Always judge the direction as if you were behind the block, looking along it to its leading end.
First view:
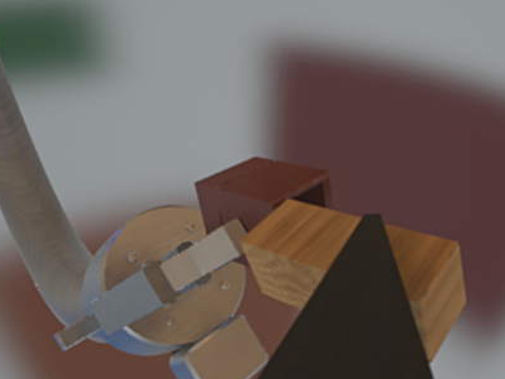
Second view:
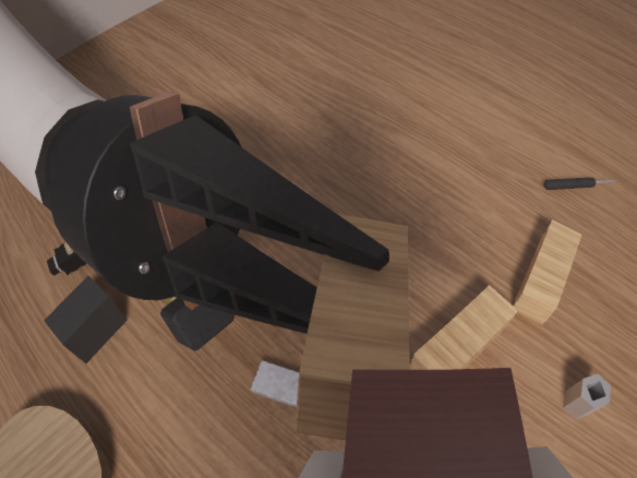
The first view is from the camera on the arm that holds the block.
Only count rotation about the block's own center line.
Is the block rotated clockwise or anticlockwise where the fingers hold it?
anticlockwise

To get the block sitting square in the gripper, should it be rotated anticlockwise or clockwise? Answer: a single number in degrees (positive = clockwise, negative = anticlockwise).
12

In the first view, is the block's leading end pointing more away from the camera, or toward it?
away
